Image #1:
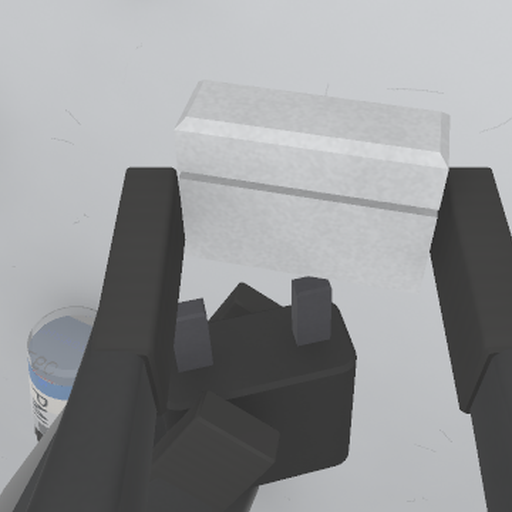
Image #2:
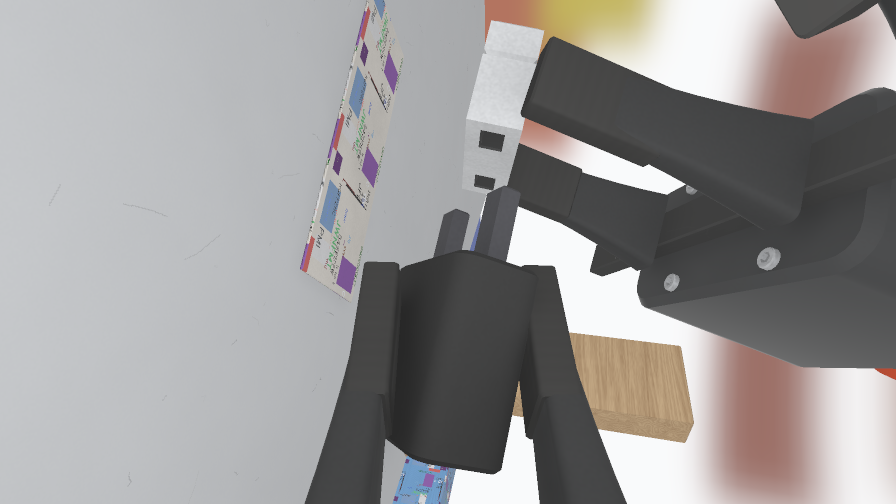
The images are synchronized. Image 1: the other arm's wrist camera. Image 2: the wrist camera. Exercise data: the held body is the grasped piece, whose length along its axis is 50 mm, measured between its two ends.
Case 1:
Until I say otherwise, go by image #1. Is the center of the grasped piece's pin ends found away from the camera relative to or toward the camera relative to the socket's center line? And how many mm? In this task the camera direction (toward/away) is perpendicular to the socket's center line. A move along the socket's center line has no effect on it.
away, 1.3 mm
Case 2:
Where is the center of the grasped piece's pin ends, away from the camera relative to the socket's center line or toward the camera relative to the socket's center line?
away
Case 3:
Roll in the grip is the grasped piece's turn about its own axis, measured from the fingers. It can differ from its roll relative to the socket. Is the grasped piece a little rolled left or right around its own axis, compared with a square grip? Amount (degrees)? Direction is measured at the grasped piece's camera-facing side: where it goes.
right, 22°
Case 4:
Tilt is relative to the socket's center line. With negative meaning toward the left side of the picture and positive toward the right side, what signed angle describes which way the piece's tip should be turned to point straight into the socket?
+3°
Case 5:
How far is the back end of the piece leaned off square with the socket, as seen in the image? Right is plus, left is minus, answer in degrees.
3°
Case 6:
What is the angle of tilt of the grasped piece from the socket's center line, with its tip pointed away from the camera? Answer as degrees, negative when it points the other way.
1
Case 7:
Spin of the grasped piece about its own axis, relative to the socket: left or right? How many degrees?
right, 25°
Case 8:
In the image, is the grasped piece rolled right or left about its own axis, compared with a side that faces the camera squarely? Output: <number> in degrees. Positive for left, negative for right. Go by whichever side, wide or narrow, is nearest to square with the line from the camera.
-9
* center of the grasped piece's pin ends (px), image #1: (249, 295)
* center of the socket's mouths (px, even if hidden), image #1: (306, 246)
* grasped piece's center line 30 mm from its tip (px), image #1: (256, 393)
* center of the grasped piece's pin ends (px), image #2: (478, 203)
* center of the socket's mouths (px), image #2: (487, 163)
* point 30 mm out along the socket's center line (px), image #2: (459, 283)
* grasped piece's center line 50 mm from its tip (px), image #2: (423, 442)
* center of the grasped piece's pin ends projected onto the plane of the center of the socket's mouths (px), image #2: (491, 145)
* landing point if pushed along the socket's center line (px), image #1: (249, 239)
